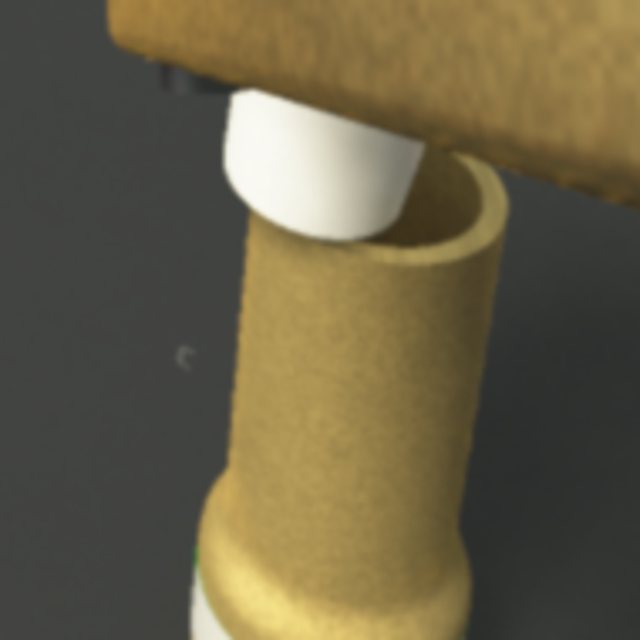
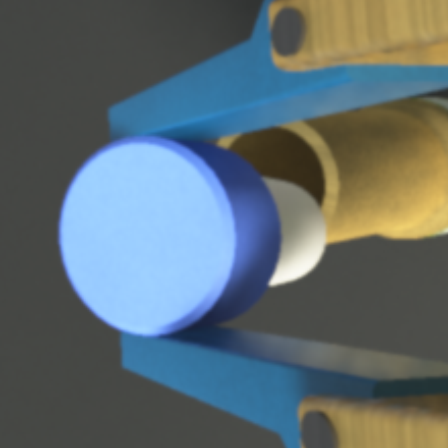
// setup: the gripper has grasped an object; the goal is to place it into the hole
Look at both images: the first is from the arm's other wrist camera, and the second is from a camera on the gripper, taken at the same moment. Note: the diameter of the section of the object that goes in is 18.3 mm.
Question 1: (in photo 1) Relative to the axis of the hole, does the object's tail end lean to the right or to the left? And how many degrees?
7 degrees right

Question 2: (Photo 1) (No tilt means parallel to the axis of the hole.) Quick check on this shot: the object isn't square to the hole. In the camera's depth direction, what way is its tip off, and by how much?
Away from the camera, 3°

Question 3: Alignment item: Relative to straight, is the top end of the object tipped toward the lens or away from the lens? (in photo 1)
The top end is tipped 3° toward the lens.

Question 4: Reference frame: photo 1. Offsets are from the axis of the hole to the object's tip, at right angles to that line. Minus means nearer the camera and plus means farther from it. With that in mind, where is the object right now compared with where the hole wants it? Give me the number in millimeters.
-5.2 mm

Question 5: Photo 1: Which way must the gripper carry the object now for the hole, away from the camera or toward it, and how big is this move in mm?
Away from the camera, 5.2 mm.

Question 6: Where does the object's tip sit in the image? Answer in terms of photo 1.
(312, 174)

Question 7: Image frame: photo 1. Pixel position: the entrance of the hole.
(378, 181)

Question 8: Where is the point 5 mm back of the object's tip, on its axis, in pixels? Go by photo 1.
(324, 130)

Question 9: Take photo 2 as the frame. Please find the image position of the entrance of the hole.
(269, 182)

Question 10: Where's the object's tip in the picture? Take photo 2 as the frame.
(274, 230)

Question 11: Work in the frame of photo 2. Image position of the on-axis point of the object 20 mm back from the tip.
(213, 232)

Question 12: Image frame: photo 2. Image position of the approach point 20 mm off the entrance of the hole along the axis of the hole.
(198, 190)

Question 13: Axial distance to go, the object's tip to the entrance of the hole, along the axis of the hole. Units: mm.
3.2 mm

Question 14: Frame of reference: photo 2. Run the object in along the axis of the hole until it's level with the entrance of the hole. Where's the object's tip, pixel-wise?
(285, 228)

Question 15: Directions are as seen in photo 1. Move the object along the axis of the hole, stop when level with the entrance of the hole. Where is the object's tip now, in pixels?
(309, 203)

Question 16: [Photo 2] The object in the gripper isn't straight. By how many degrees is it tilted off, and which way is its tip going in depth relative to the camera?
6°, tip away from the camera

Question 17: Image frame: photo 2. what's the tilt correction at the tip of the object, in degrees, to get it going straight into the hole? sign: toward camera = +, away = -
+6°
